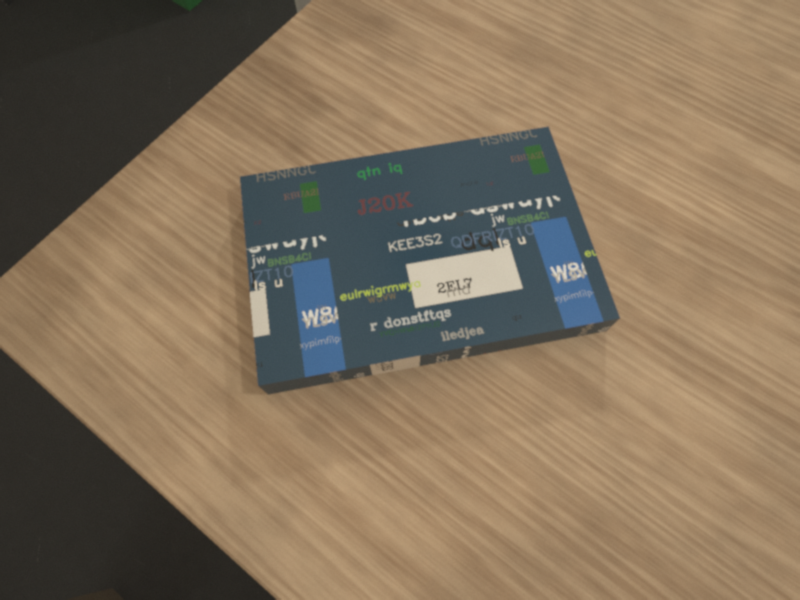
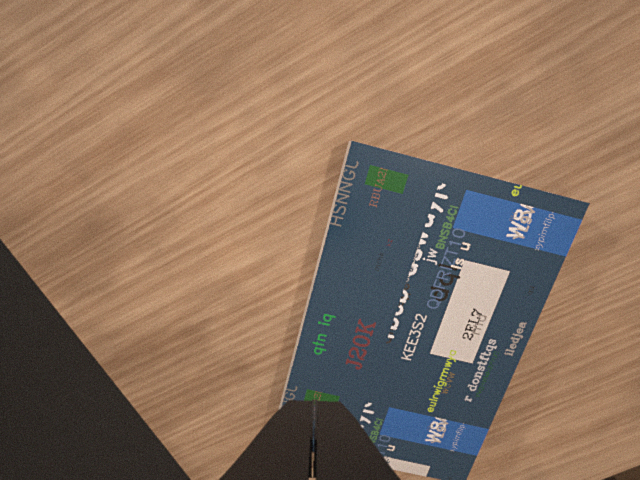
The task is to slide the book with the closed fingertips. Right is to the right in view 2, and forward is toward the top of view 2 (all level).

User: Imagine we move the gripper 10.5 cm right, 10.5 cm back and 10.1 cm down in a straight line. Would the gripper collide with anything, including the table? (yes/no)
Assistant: no
